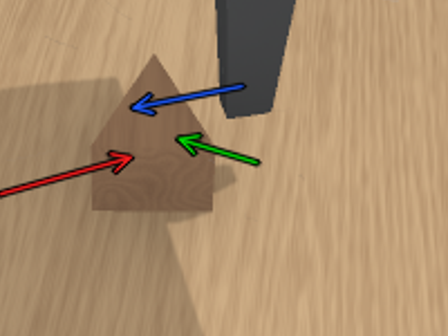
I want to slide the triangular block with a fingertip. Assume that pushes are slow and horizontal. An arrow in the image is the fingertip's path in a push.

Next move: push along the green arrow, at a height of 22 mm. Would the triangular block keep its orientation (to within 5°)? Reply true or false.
false
